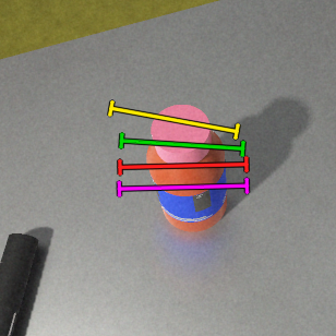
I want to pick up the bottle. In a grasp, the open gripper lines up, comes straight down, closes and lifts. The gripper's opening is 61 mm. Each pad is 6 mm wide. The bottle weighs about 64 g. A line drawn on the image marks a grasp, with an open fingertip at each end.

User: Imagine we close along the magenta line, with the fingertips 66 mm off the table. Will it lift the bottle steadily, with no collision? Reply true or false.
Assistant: false
